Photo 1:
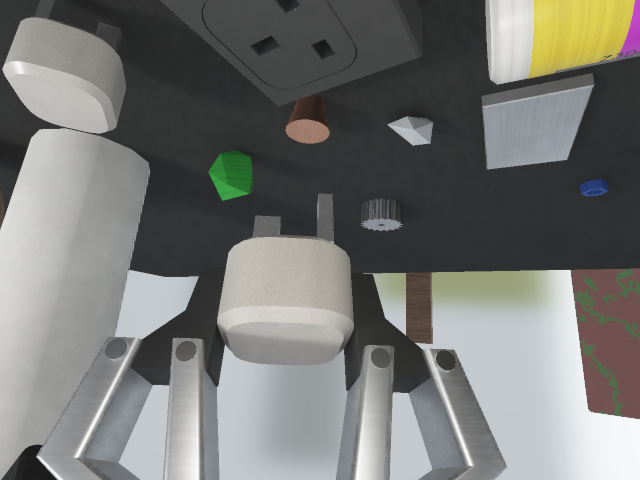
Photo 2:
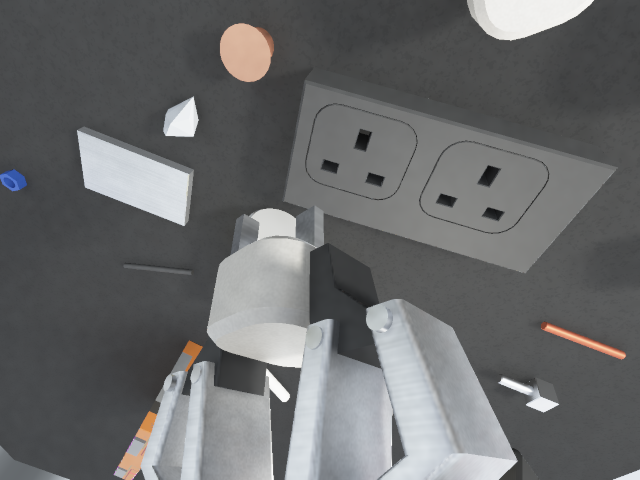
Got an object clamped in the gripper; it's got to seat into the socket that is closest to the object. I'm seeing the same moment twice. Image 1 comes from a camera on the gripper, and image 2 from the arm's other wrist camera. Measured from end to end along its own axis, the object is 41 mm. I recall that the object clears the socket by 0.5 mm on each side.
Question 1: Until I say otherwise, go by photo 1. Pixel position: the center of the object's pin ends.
(291, 219)
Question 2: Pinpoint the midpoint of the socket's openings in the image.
(282, 38)
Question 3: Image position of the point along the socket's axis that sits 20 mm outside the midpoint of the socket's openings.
(276, 89)
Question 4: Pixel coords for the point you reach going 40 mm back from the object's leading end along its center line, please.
(285, 343)
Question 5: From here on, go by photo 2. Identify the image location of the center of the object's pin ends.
(293, 222)
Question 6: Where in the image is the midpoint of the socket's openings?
(357, 155)
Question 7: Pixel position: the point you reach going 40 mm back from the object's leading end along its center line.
(287, 345)
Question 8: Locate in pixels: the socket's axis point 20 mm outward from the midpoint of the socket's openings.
(352, 177)
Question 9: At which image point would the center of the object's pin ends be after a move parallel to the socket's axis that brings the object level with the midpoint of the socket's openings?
(326, 145)
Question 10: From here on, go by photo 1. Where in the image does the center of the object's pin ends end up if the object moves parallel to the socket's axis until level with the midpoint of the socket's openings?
(306, 67)
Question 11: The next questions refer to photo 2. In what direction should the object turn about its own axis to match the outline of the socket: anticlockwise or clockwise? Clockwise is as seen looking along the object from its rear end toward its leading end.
Anticlockwise
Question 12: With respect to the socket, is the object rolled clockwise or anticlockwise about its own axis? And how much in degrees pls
Clockwise, 36.1°
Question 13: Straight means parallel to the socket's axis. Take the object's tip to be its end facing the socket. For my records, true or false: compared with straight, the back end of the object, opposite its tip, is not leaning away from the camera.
False
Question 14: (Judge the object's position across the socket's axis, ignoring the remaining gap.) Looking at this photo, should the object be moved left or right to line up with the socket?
It should be moved right.
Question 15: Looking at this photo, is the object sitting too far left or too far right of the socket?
It's sitting too far left.
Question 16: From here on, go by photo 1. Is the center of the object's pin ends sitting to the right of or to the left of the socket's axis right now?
Right
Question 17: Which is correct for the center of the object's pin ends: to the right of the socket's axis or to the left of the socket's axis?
Right
